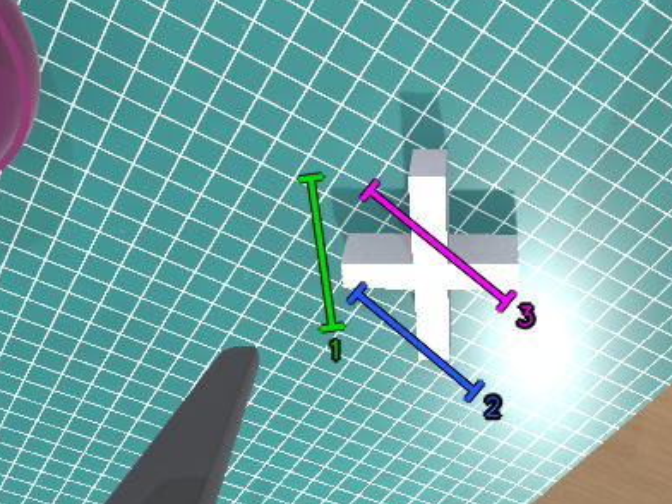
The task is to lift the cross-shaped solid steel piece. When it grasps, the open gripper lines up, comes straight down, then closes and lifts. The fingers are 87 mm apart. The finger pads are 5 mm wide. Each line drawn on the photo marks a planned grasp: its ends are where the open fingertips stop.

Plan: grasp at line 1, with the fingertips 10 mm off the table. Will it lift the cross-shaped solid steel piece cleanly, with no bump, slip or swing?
No
